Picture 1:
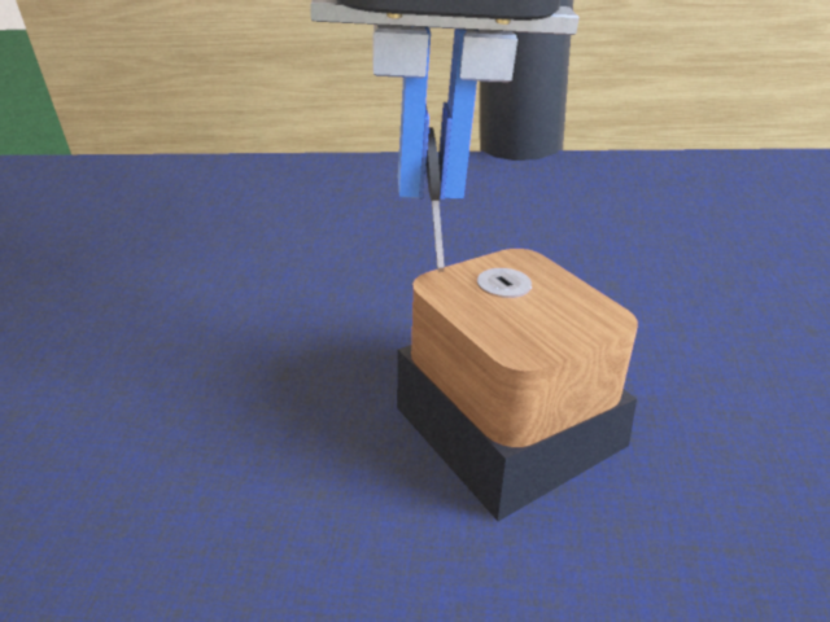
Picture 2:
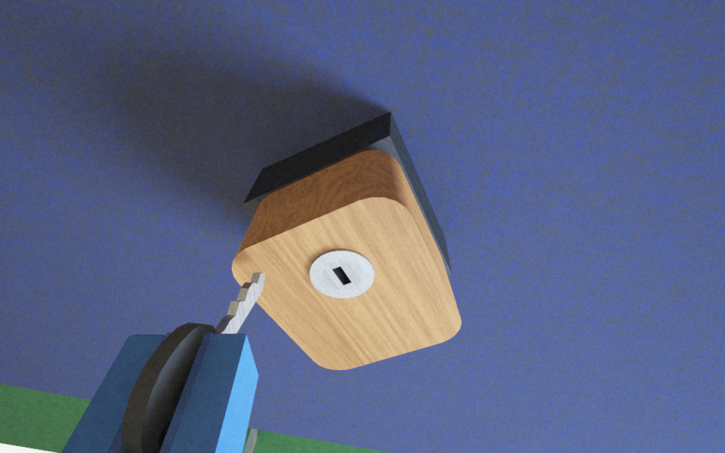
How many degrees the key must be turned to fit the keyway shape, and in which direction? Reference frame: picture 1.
28.1° counterclockwise

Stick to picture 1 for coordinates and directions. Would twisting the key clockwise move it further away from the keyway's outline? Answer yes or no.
Yes

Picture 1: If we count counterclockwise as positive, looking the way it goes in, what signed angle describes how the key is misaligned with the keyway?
-28.1°

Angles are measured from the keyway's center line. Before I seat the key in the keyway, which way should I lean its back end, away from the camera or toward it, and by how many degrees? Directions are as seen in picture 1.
Toward the camera, by 8.3 degrees.

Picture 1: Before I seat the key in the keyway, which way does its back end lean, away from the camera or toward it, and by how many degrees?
Away from the camera, by 8.3 degrees.

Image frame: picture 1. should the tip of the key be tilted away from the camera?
yes

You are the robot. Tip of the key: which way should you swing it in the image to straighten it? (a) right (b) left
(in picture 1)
b

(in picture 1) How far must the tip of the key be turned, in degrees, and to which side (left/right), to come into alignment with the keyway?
7.7 degrees, left

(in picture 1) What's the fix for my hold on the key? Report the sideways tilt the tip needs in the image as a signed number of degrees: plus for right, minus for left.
-7.7°

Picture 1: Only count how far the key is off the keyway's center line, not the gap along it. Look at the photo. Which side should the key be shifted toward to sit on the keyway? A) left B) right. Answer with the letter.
B

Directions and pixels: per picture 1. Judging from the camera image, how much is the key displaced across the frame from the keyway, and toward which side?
25 mm toward the left
